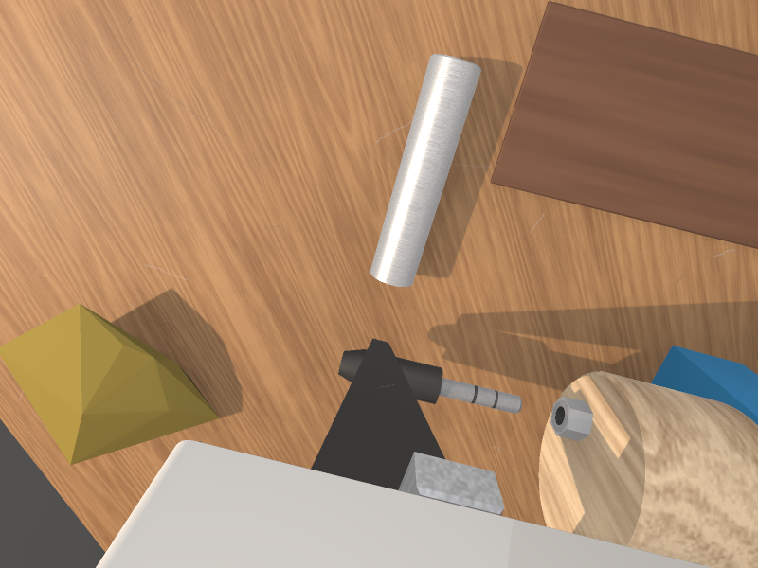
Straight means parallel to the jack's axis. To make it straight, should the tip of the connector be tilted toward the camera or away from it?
The tip should be tilted 3° away from the camera.
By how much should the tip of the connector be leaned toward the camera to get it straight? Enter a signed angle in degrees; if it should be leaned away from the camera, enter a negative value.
-3°
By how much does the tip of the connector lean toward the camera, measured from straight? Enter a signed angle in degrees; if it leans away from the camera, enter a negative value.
3°
